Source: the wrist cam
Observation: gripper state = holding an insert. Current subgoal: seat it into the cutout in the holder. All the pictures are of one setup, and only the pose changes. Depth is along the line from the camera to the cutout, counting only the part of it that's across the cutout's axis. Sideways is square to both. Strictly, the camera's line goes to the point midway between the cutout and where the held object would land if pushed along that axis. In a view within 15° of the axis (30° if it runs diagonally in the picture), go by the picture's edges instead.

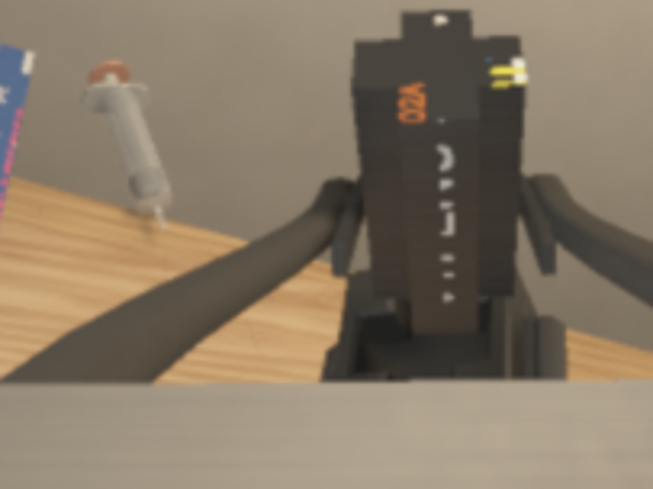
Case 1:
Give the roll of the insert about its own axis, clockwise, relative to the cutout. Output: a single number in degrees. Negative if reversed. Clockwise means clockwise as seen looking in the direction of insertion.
-4

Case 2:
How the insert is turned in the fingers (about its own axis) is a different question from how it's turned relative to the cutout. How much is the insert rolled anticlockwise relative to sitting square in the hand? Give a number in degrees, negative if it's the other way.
0

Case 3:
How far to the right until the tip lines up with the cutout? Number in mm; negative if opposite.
-9.4

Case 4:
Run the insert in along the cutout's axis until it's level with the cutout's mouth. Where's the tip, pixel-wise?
[465, 315]

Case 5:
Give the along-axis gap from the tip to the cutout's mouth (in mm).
13.7

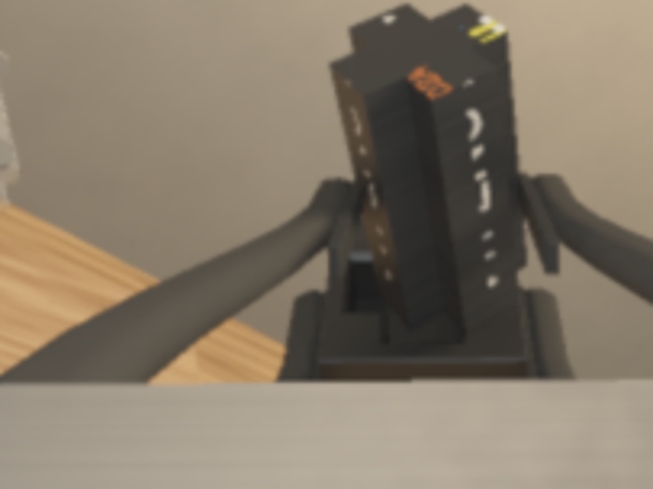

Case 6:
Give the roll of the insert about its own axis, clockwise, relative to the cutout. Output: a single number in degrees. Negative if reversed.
-32

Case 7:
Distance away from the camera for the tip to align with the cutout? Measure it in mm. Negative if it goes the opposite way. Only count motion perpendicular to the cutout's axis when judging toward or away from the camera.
1.3

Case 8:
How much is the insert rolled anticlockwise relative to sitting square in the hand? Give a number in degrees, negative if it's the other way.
32

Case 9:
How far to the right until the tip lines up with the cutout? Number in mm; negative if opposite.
-5.8

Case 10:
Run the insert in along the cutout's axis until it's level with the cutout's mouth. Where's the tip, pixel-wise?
[454, 285]

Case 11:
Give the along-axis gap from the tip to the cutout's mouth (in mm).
1.7

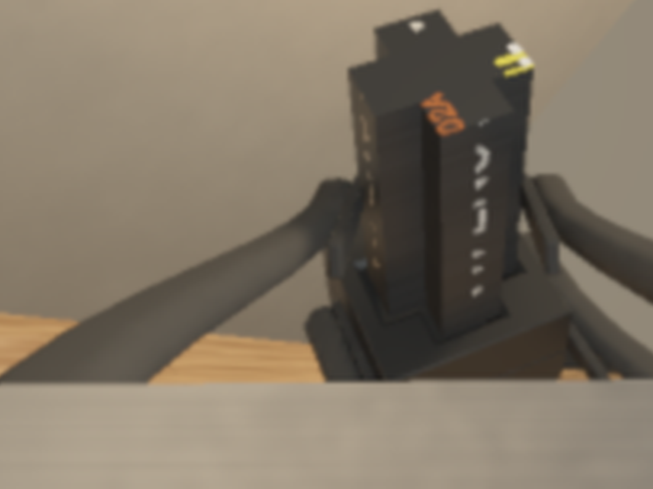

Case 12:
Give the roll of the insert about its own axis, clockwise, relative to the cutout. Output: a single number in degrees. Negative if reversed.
0

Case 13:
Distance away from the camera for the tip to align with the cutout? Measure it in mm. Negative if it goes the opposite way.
0.7

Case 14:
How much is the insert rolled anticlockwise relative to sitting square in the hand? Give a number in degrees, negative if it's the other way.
23

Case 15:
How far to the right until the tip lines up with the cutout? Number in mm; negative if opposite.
-0.3

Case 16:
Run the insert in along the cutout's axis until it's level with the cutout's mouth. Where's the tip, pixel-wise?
[441, 271]

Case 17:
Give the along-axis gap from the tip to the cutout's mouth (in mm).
0.2

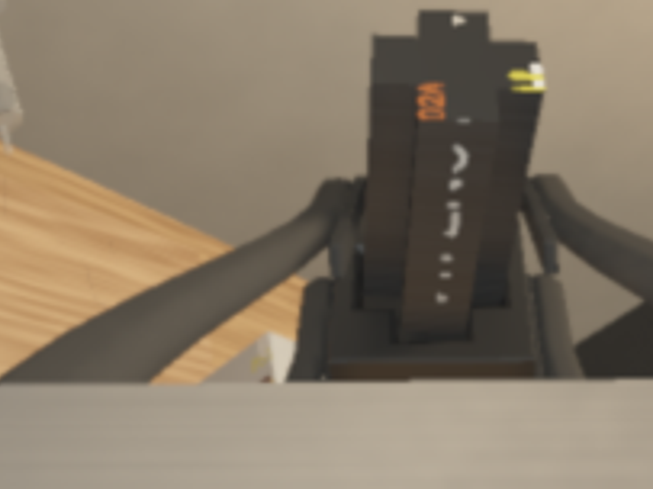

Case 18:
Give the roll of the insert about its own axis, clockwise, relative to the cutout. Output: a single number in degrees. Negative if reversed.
0

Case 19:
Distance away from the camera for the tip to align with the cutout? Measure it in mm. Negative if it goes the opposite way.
0.7

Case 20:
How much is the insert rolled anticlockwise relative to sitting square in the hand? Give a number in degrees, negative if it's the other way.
0

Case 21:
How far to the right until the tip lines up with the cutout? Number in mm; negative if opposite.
-0.3

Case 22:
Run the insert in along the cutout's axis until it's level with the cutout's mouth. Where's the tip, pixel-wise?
[432, 278]

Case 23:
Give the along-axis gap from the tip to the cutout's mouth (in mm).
1.6

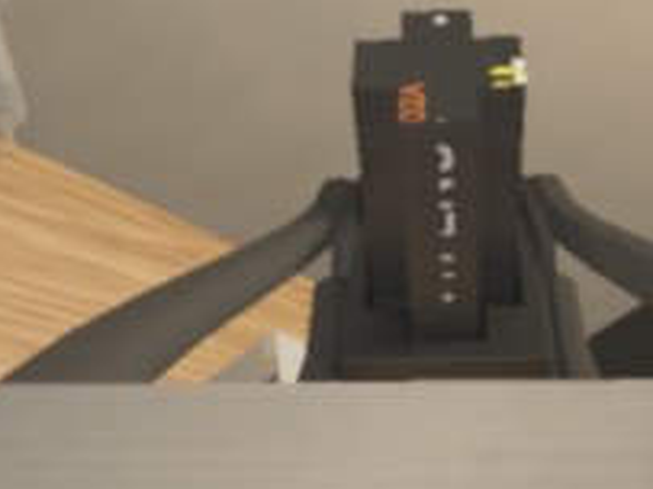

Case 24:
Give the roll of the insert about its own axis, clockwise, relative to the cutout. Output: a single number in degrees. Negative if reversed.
0

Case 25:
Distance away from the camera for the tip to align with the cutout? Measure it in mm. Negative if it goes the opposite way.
0.0

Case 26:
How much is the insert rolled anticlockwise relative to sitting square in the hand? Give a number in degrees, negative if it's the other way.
0

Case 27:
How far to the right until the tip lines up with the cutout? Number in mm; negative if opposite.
0.0

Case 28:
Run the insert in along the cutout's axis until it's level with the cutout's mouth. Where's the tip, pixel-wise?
[443, 273]

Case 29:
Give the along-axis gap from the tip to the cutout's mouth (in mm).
0.1

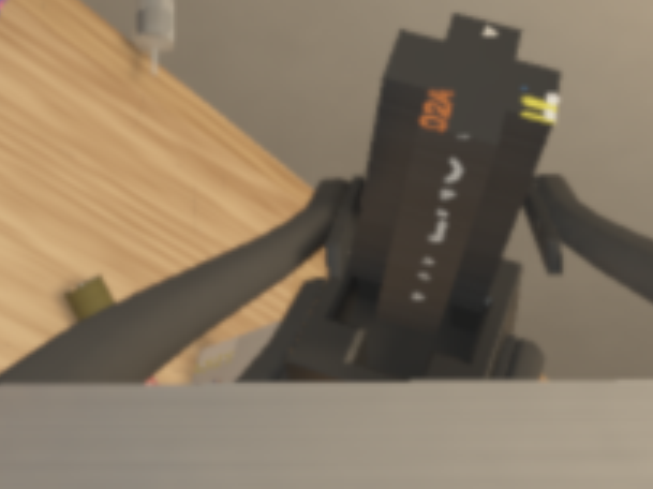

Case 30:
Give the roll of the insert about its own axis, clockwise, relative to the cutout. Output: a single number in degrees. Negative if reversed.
-7

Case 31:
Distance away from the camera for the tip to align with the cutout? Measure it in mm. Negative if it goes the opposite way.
-2.6

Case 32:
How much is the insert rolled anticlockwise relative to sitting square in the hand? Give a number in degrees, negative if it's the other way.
-13

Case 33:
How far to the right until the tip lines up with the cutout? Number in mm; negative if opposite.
-2.0

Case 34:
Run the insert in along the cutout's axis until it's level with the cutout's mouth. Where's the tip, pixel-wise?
[420, 296]

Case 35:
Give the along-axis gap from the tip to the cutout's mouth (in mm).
9.1

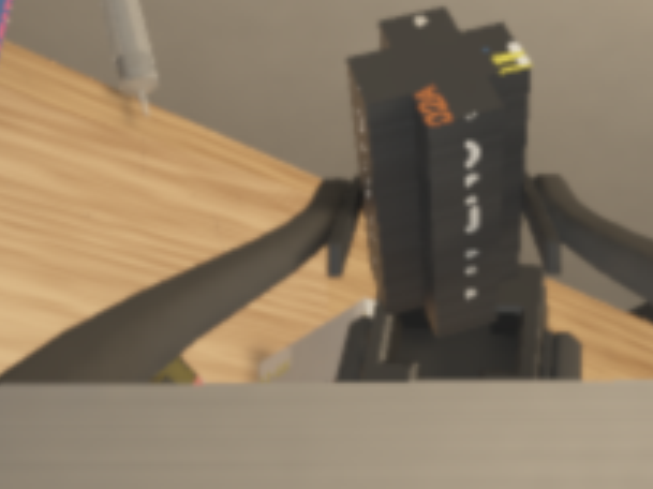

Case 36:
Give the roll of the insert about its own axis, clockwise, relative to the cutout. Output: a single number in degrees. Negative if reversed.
-27

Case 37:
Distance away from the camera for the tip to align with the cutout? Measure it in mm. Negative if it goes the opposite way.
1.5

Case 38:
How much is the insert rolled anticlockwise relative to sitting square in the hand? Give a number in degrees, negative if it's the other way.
18

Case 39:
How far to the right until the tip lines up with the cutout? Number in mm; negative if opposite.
-1.2

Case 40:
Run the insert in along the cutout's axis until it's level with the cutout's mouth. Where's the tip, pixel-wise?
[459, 339]

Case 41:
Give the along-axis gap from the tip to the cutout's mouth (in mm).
26.3

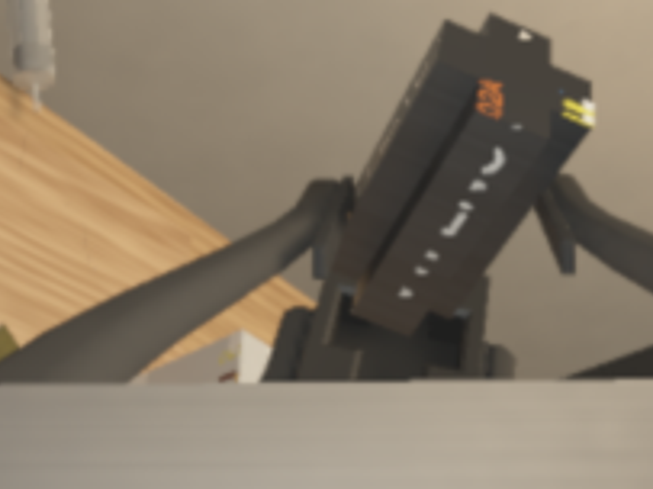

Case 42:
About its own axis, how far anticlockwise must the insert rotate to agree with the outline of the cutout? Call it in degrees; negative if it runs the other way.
0

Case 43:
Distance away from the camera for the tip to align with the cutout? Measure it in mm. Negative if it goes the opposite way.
5.3

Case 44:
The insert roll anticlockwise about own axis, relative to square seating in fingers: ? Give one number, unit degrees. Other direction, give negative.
-9

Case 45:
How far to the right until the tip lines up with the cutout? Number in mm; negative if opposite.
2.9

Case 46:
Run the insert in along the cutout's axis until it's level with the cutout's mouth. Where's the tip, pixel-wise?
[381, 347]

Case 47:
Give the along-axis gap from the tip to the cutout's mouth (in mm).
25.2
